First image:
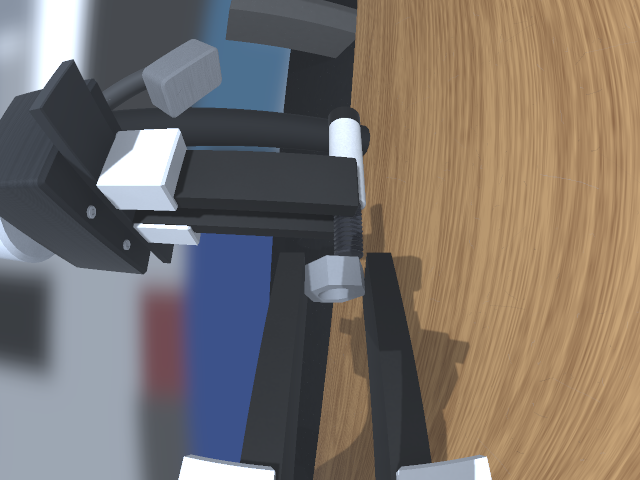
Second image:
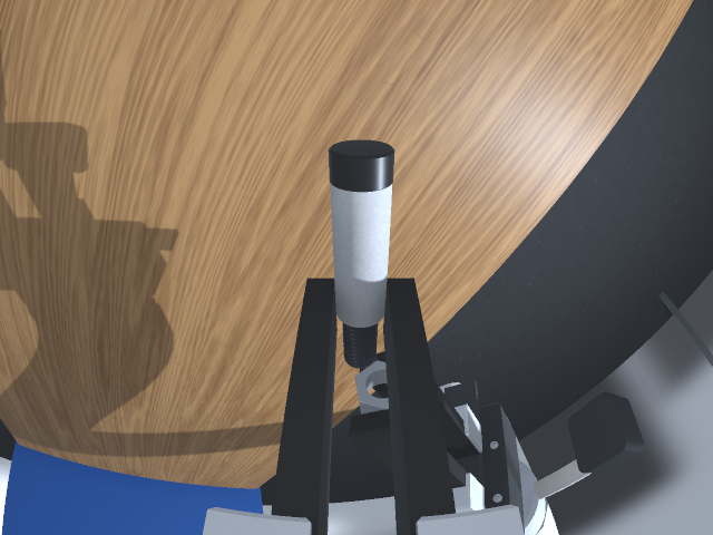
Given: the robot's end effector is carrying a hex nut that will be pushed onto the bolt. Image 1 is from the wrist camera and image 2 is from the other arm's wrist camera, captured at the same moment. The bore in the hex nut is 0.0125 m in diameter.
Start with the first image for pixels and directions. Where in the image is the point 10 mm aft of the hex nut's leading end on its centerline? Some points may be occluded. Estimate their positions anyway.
[336, 293]
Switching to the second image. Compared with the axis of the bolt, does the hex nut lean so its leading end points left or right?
left
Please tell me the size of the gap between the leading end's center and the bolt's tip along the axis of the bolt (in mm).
7.2 mm
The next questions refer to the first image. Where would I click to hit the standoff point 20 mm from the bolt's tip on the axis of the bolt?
[349, 307]
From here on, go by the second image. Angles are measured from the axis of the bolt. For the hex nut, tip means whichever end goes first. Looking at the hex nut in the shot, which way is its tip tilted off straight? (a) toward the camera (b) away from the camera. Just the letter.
a
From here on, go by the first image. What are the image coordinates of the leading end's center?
[334, 266]
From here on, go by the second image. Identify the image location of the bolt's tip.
[360, 356]
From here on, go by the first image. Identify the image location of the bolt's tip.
[348, 256]
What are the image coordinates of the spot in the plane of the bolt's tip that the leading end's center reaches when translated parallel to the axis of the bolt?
[333, 247]
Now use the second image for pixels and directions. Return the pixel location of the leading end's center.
[382, 383]
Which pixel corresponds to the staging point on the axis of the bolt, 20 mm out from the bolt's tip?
[359, 387]
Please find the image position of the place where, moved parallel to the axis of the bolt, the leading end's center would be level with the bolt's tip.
[383, 371]
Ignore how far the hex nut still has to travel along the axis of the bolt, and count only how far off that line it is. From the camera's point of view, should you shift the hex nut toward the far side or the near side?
The far side
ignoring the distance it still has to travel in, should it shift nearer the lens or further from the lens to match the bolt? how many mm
further from the lens, 6.5 mm
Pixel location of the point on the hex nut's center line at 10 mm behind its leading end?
[383, 396]
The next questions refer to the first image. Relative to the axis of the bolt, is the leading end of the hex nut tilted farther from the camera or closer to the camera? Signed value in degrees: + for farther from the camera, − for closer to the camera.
4
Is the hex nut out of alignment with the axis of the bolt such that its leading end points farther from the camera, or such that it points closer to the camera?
farther
